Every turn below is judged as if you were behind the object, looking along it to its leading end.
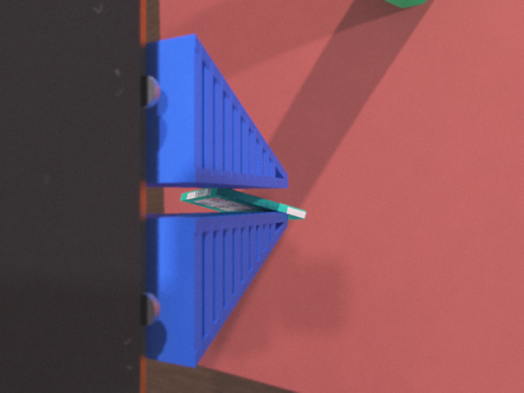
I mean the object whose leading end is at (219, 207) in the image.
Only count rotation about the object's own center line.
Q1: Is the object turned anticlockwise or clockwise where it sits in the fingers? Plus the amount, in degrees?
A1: 15° clockwise

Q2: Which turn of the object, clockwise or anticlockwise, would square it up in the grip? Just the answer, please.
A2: anticlockwise
